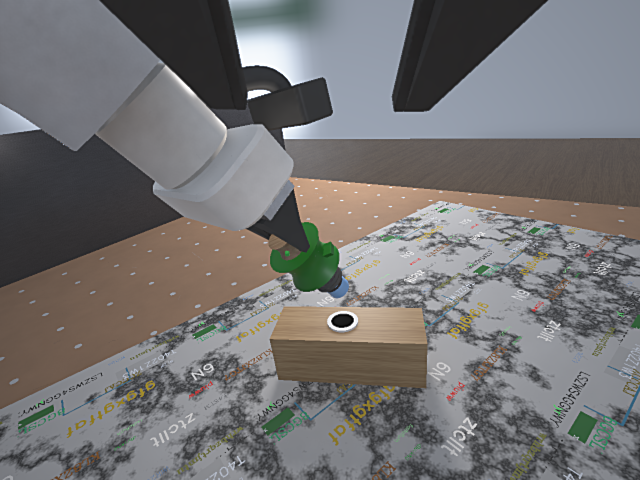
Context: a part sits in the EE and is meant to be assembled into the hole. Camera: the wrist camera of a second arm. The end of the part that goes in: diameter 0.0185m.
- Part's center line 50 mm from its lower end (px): [305, 257]
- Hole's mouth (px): [342, 320]
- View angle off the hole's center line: 52.1 degrees
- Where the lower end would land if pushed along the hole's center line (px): [342, 312]

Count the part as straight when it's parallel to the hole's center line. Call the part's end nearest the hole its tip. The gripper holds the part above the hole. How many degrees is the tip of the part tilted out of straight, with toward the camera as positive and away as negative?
-20.9°

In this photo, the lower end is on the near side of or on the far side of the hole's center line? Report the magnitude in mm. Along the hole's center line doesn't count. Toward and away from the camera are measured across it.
Far side, 11.0 mm

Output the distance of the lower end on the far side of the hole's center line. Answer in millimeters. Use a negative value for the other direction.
11.0
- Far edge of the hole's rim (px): [341, 313]

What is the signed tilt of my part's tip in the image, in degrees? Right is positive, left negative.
28.3°

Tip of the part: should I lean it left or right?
Left.
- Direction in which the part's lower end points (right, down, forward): [0.56, 0.57, 0.60]
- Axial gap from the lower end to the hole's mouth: 24.4 mm
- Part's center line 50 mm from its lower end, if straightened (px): [334, 235]
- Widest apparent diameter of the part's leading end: 21 px
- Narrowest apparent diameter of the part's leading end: 15 px
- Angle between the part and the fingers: 0.0 degrees
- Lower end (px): [340, 289]
